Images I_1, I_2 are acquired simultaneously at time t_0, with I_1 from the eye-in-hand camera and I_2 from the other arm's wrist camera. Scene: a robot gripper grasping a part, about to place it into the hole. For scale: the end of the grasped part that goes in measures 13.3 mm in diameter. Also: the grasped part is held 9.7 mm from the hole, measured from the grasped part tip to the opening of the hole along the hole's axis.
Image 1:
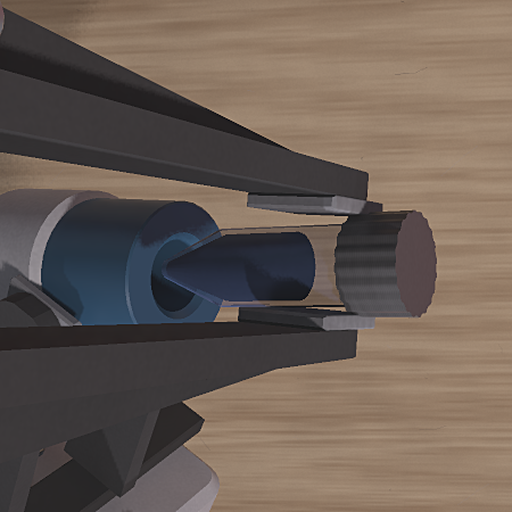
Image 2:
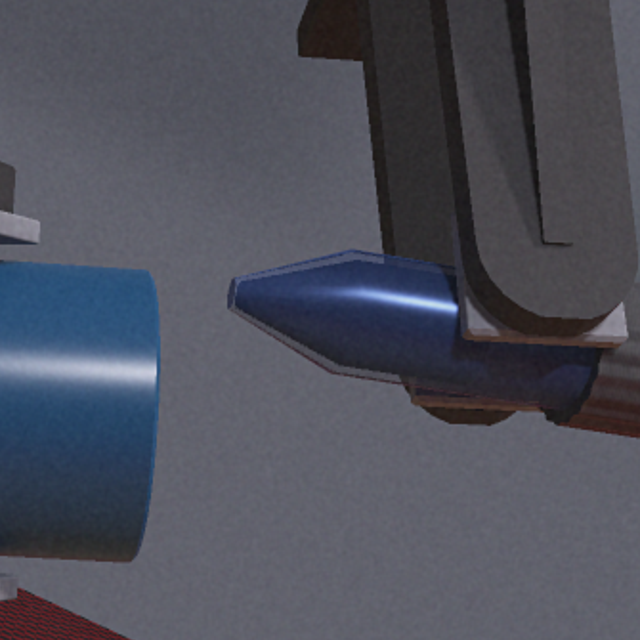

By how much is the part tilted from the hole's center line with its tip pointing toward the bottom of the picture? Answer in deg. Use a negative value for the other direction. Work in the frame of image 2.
-5.3
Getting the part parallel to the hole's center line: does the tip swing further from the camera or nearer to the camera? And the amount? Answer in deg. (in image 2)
2.6° further
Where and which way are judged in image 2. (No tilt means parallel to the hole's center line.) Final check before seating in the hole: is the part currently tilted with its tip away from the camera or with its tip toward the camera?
It is tilted with its tip 2.6° toward the camera.
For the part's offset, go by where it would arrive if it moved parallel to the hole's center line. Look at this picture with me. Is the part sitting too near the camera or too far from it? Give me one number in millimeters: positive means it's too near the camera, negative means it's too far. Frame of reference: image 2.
-7.4 mm
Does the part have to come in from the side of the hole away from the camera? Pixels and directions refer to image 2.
Yes
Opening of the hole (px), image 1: (181, 275)
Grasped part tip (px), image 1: (167, 269)
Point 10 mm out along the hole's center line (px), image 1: (222, 279)
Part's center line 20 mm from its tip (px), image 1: (265, 266)
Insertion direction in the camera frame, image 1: [-0.89, -0.03, 0.46]
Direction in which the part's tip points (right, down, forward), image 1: [-0.92, 0.04, 0.39]
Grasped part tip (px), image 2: (231, 293)
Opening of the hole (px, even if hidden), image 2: (139, 415)
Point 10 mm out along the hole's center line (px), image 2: (239, 422)
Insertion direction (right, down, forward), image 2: [-1.00, -0.06, -0.07]
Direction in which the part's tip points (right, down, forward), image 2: [-0.98, -0.16, -0.11]
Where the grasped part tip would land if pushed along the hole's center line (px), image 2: (139, 287)
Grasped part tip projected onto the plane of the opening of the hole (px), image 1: (126, 265)
